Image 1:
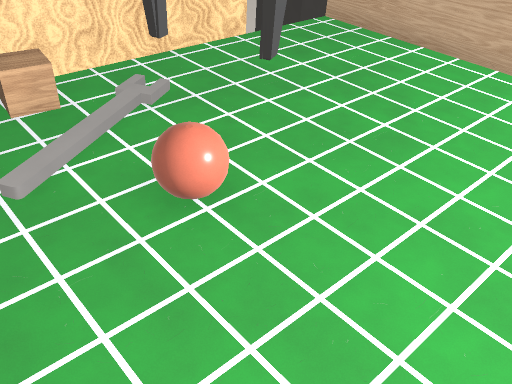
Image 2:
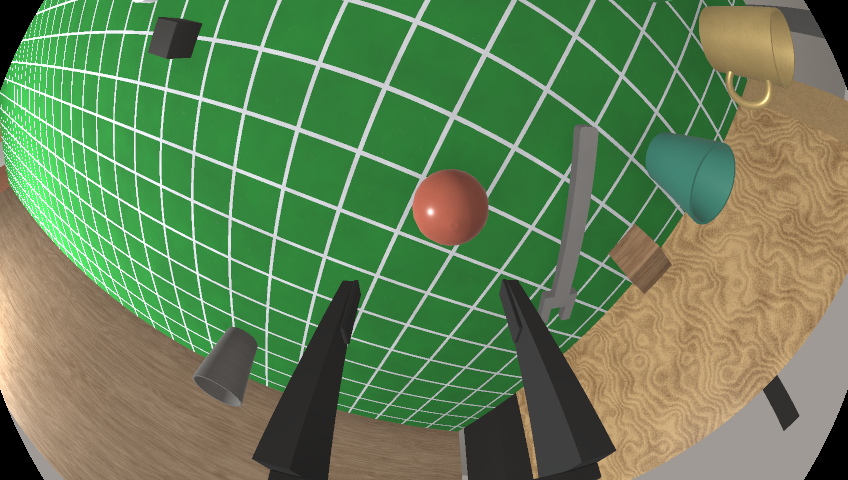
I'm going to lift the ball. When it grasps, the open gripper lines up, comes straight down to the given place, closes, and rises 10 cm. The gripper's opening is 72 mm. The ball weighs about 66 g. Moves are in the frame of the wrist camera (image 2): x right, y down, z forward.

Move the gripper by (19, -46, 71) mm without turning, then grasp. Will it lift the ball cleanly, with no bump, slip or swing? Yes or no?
Yes

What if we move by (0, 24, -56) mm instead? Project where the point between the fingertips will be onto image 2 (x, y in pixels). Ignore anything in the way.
(434, 386)

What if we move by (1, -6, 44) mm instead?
(430, 268)

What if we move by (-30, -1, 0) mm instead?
(371, 285)

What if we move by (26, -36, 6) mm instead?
(479, 216)

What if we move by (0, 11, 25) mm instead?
(429, 299)

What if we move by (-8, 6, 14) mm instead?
(416, 295)

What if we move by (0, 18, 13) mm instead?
(429, 315)

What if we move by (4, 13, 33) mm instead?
(435, 299)
